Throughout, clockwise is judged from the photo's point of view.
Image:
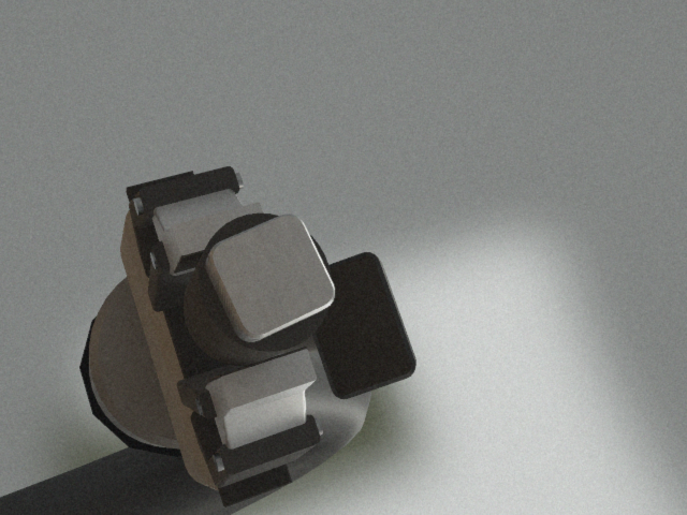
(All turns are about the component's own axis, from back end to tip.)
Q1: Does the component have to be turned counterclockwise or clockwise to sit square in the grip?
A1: clockwise
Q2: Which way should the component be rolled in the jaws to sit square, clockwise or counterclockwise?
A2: clockwise
